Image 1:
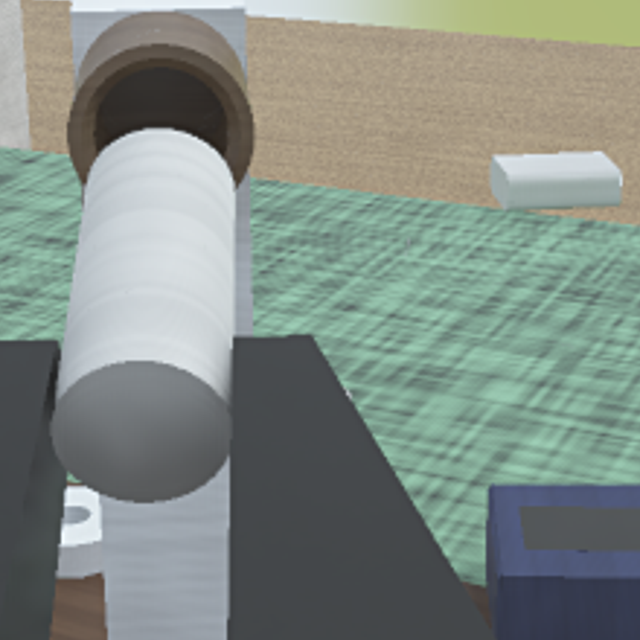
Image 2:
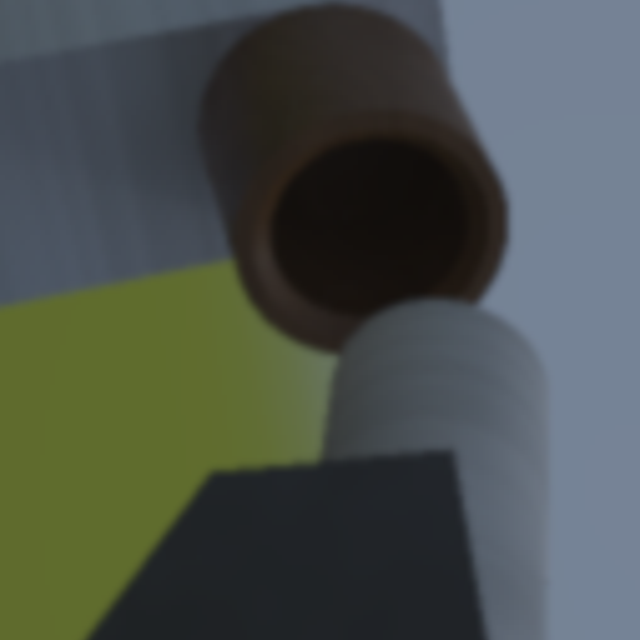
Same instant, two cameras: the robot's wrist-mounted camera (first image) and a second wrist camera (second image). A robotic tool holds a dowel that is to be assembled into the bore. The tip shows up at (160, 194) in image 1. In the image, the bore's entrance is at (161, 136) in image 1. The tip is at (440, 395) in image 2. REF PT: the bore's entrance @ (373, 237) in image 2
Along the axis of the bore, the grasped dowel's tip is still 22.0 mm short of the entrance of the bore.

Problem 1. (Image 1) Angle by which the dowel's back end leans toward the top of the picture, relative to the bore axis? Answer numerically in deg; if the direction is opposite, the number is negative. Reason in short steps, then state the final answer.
Tip at (160, 194)
30 mm back along its center line: (146, 386)
If it were straight, that would be at (159, 305)
The difference has a component of 85.1 px toward the bottom of the picture
At about 11.81 px/mm, that's 85.1 / 11.81 = 7.2 mm
Its back end leans asin(7.2 / 30) = 14° that way, so its tip points toward the top of the picture
Answer: -14
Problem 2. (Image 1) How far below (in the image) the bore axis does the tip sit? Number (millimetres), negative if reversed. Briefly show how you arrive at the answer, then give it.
Tip at (160, 194), bore at (161, 136)
Gap along the axis ≈ 22.0 mm
Pushed straight in, it lands at (161, 134)
Its miss has a component of 1.5 px toward the top of the picture
Scale that way ≈ 9.15 px/mm
Offset = 1.5 / 9.15 = 0.2 mm
Answer: -0.2
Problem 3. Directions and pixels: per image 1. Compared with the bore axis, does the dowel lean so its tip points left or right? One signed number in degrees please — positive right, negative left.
3
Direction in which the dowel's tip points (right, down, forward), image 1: [-0.04, -0.56, 0.83]
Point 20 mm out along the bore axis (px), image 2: (431, 380)
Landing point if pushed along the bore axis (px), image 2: (375, 236)
